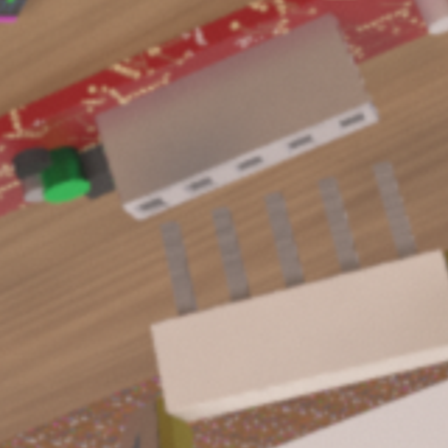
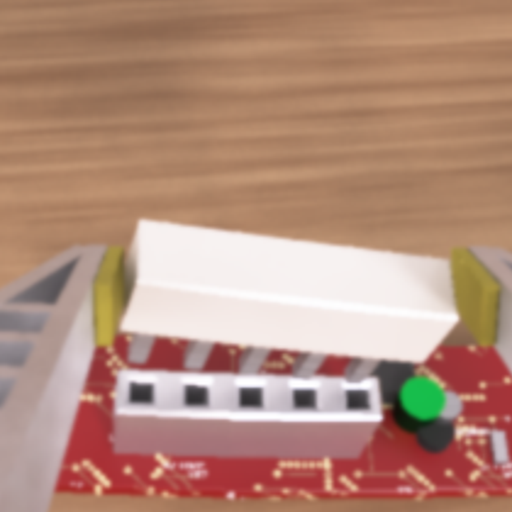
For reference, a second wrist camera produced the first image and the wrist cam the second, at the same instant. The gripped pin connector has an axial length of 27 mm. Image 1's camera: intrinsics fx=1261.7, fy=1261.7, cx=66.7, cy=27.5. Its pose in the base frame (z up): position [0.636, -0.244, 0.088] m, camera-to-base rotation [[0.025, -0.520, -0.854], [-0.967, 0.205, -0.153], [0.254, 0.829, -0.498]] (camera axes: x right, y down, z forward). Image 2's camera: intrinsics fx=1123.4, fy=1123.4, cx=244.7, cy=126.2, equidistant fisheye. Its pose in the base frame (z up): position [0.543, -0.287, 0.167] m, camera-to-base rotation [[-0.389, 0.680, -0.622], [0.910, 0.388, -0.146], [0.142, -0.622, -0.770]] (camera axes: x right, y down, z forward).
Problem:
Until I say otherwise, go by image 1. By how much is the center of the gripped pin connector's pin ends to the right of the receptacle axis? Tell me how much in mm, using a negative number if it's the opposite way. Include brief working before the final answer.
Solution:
Leading end at (273, 195), receptacle at (250, 165)
Gap along the axis ≈ 4.9 mm
Pushed straight in, it lands at (262, 165)
Its miss has a component of 11.1 px right
Scale that way ≈ 6.87 px/mm
Offset = 11.1 / 6.87 = 1.6 mm
So: 1.6

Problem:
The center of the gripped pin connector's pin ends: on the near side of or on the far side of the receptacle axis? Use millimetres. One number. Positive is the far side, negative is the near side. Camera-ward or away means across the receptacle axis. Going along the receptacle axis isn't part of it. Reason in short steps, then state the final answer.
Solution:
Image 1: leading end at (273, 195), receptacle at (250, 165)
Image 2: leading end at (247, 367), receptacle at (251, 394)
Let g be the gap along the axis, d the offset away from image 1's camera, and s the offset to the right in image 1
s ≈ 1.6 mm
In image 1 it looks 5.2 mm out along the axis: 0.93 g + 0.36 d = 5.2
In image 2 it looks 3.5 mm out along the axis: 0.45 g + 0.88 d - 0.17 s = 3.5
Solving: g = 4.9 mm, d = 1.8 mm
So: 1.8

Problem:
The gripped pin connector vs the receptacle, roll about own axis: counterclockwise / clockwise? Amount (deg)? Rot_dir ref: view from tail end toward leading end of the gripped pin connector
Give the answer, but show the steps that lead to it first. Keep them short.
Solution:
Across its leading end, its midline runs from (162, 226) to (390, 163)
Matched to the receptacle, that would run from (163, 227) to (389, 162)
So it's rolled about 1° clockwise
So: clockwise, 1°

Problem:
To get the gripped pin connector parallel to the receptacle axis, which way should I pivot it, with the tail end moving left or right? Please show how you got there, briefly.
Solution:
Leading end at (273, 195)
20 mm back along its center line: (307, 331)
If it were straight, that would be at (322, 326)
The difference has a component of 16.2 px left
At about 7.32 px/mm, that's 16.2 / 7.32 = 2.2 mm
Its tail end leans asin(2.2 / 20) = 6° that way, so its leading end points right
So: right

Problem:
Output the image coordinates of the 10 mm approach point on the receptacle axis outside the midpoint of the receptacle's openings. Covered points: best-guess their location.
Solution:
(273, 227)

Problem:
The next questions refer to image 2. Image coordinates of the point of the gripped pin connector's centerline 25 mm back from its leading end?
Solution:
(297, 279)

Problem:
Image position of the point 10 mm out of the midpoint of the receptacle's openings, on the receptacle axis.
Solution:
(262, 364)

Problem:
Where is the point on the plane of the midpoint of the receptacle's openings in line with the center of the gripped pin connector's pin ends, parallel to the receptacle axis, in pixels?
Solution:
(242, 382)
